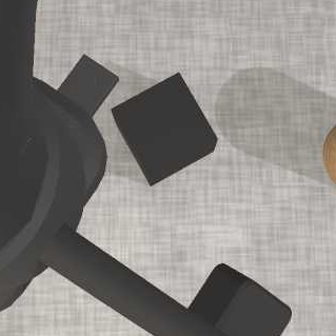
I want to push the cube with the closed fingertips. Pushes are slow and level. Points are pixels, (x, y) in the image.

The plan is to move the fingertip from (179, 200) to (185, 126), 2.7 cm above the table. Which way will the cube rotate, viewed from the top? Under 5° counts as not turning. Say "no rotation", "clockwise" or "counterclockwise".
counterclockwise
